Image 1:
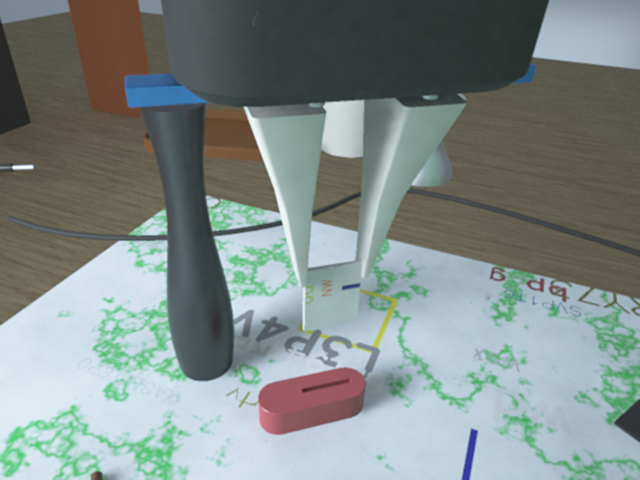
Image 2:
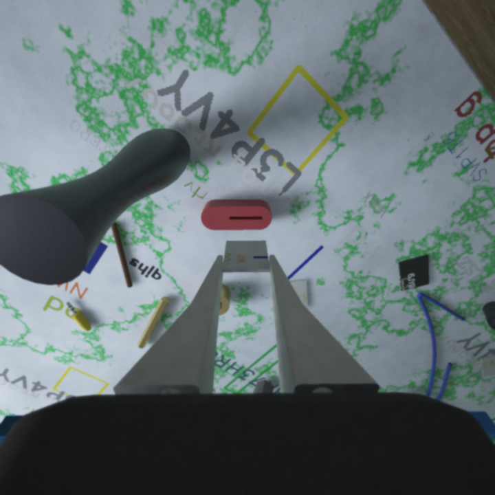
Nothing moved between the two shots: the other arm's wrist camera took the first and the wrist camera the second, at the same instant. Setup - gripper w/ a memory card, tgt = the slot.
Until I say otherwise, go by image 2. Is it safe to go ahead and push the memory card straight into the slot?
Yes. It's lined up and straight, so push it straight in.
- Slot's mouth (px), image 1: [326, 385]
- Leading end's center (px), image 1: [330, 325]
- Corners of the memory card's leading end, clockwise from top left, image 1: [302, 328], [355, 318], [356, 321], [304, 331]
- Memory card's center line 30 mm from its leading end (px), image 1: [333, 269]
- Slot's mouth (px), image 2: [245, 218]
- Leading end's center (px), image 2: [246, 241]
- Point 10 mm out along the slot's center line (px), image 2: [245, 223]
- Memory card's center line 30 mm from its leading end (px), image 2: [246, 268]
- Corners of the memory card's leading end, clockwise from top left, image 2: [226, 240], [265, 240], [265, 243], [226, 243]
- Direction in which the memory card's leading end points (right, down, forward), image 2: [-0.01, -0.47, 0.88]
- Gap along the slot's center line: 38.4 mm
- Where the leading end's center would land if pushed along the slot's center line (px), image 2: [245, 217]
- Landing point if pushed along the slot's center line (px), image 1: [326, 385]
